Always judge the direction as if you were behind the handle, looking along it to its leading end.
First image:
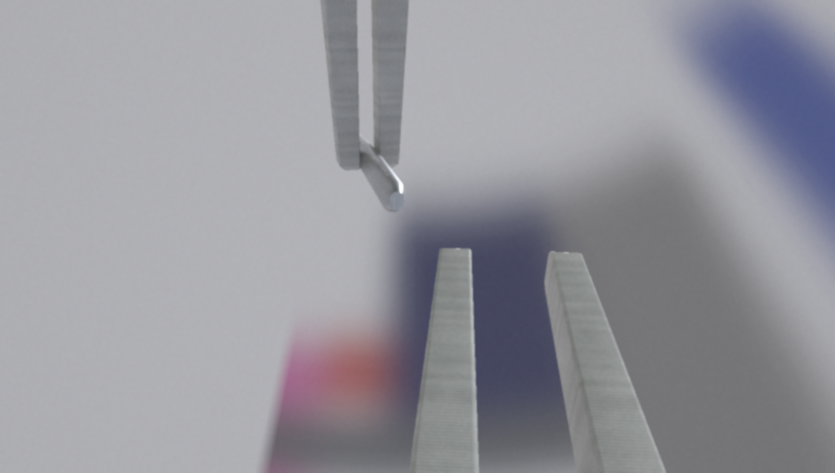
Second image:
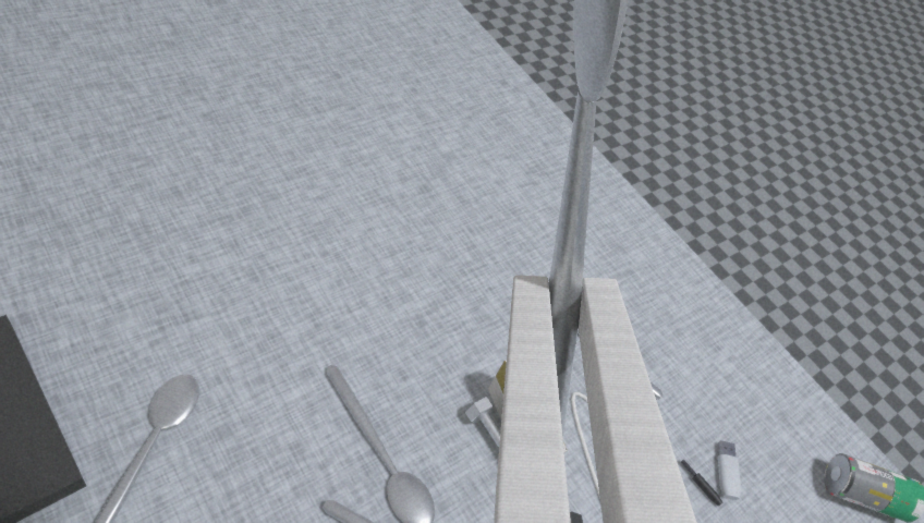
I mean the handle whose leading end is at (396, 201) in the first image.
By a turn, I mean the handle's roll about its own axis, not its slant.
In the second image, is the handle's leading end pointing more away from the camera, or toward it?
away

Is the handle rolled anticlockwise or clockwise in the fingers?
anticlockwise
